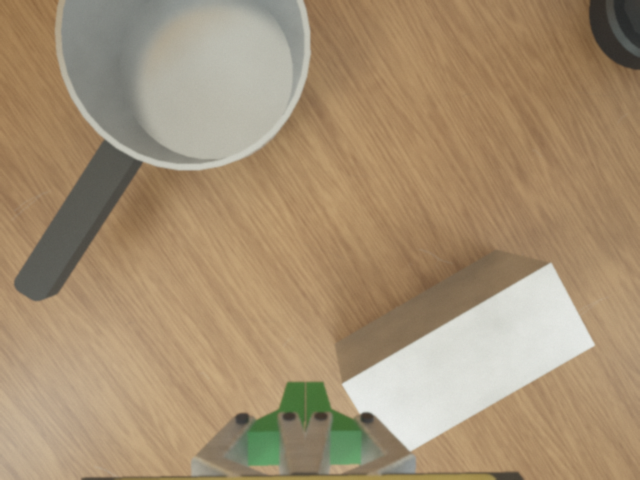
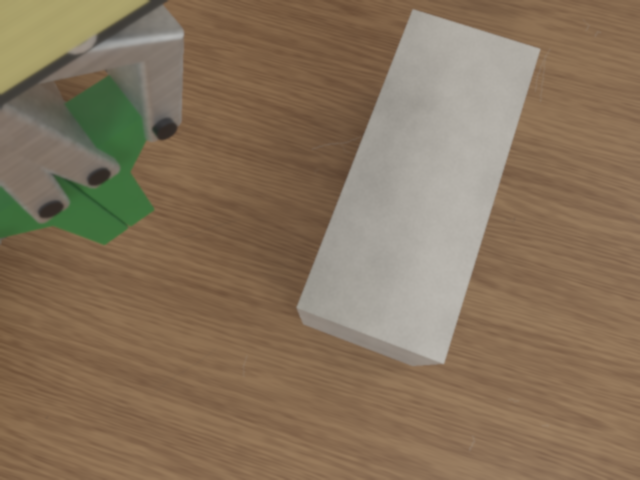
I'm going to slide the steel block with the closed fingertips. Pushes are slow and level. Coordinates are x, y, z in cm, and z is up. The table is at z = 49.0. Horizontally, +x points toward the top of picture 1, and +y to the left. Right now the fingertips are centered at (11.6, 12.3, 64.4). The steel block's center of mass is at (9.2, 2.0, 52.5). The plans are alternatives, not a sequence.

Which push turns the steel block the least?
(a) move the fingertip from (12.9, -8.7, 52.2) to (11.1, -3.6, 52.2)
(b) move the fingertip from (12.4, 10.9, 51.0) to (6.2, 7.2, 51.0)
(a)

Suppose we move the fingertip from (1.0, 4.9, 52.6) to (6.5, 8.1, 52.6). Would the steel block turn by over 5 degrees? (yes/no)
yes

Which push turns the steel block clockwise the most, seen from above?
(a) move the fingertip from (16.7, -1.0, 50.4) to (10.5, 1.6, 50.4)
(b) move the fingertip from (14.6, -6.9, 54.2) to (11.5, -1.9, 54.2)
(a)

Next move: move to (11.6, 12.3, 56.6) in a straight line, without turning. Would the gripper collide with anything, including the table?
No

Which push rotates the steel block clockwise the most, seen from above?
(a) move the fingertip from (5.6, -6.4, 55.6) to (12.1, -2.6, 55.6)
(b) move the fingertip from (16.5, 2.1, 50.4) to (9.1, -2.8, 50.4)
(b)
